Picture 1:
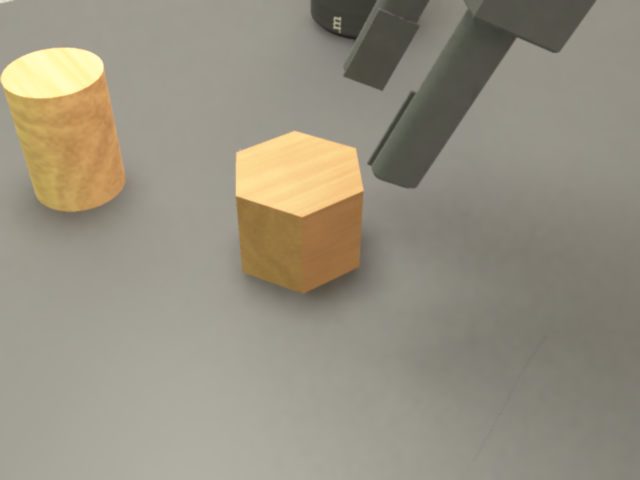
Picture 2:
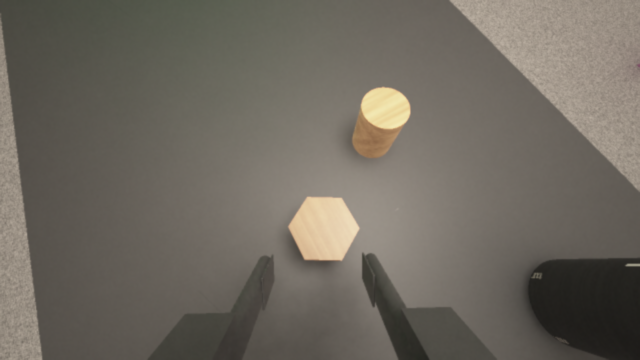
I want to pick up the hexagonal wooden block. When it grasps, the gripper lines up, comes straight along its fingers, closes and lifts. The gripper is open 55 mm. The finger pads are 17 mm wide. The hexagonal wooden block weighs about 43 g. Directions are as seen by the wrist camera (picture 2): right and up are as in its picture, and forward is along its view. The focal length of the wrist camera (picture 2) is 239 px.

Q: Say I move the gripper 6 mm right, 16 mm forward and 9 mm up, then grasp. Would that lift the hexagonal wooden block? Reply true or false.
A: false
